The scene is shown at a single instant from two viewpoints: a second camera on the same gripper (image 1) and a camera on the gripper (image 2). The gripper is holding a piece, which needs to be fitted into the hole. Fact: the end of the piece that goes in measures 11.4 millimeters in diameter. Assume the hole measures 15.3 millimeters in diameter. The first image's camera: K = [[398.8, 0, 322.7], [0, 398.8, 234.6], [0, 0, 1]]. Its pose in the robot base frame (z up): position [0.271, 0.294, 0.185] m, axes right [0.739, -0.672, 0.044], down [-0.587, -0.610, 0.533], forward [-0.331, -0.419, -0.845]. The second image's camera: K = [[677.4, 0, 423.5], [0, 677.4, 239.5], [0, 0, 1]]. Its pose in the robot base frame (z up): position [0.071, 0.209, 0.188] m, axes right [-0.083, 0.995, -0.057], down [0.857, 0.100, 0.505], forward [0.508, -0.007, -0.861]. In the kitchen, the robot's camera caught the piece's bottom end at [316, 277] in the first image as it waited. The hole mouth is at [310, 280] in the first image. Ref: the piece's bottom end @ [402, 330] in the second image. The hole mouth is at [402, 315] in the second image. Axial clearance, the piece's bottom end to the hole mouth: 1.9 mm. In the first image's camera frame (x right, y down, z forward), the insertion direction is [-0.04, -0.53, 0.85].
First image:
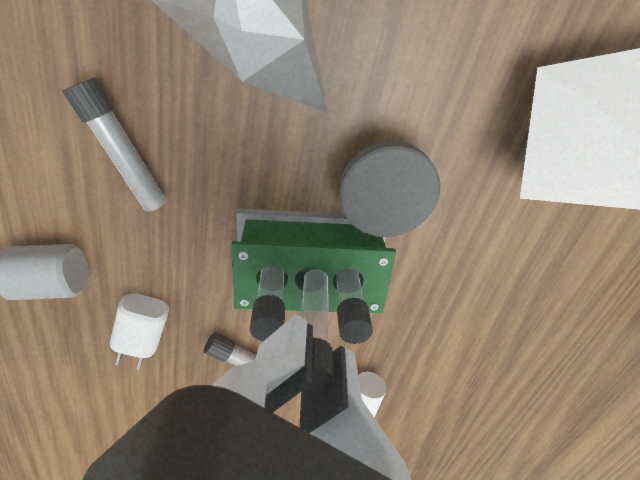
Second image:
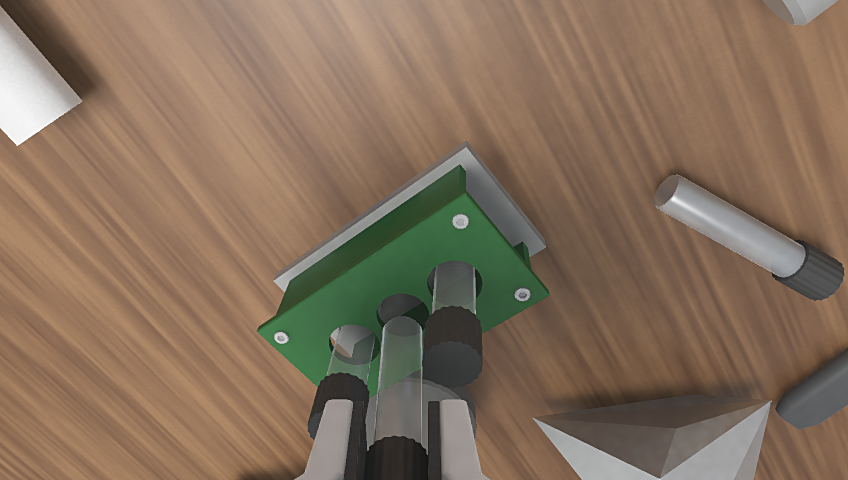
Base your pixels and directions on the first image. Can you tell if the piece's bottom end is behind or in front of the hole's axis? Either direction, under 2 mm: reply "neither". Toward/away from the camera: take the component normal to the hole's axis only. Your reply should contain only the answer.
In front

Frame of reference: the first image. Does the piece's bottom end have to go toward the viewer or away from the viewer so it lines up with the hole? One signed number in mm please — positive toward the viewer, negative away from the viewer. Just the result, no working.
-2.9

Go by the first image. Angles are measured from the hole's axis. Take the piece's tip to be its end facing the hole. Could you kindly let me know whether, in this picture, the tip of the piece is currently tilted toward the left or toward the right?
The tip is tilted toward the right.

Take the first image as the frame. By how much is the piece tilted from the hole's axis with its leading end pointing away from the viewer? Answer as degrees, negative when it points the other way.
+2

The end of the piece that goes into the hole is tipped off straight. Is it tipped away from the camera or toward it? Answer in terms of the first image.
away

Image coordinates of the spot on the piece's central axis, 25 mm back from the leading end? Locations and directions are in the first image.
[315, 312]

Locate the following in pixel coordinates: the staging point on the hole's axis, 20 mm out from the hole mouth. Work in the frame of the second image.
[396, 361]

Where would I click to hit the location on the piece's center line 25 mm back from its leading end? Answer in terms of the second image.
[399, 391]

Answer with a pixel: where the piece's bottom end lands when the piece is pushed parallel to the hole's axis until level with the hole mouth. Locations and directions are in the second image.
[403, 326]

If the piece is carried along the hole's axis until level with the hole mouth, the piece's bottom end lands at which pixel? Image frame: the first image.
[315, 275]

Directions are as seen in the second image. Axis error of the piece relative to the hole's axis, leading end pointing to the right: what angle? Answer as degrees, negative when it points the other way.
-3
